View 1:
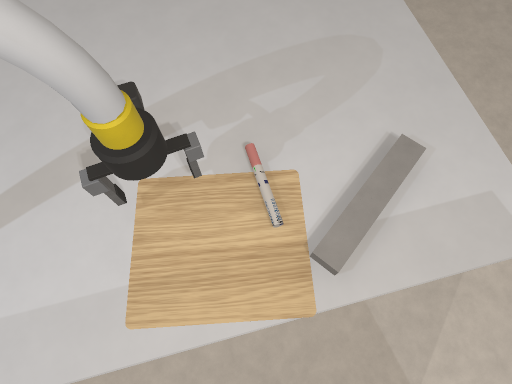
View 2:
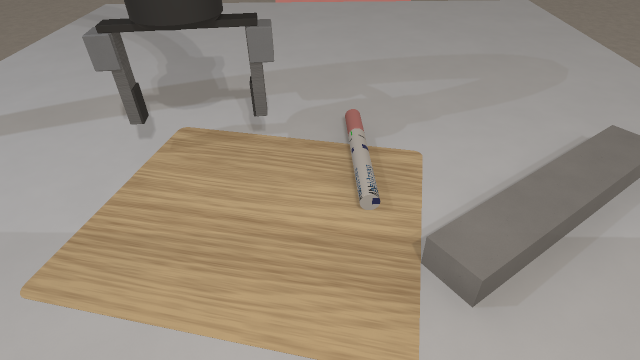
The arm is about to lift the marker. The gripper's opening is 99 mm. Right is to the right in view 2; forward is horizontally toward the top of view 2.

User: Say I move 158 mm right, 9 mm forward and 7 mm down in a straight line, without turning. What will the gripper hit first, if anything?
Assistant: Nothing
